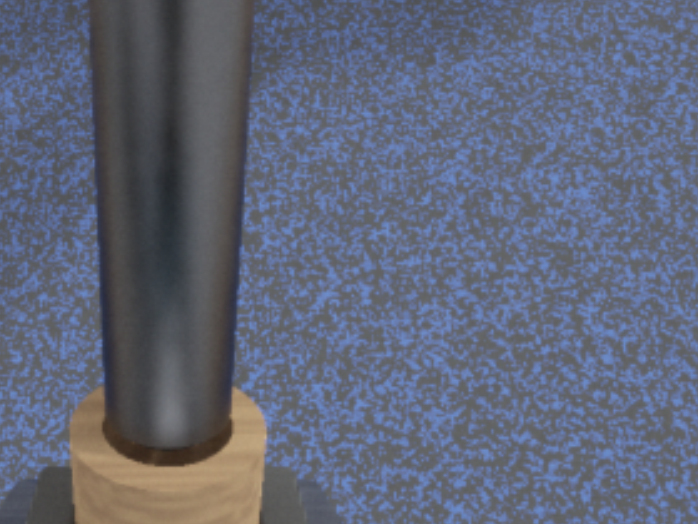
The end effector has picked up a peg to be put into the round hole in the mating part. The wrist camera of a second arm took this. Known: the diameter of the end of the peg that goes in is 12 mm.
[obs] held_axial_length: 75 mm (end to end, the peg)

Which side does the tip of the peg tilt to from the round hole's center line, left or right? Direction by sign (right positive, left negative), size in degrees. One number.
0
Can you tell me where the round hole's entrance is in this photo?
(167, 424)
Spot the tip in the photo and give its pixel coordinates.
(167, 422)
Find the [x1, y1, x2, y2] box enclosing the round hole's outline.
[102, 387, 233, 466]
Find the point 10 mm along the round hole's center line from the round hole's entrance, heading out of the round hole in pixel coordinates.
(168, 333)
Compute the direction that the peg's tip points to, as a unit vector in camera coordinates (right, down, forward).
[-0.01, 0.88, 0.47]
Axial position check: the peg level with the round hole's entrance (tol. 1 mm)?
yes
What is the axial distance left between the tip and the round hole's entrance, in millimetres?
0.2
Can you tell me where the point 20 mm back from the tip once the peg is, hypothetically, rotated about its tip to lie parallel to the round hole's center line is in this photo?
(169, 227)
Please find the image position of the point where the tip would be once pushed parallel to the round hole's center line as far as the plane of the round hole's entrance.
(167, 424)
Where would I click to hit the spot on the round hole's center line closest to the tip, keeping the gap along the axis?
(167, 422)
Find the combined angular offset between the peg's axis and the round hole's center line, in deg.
0
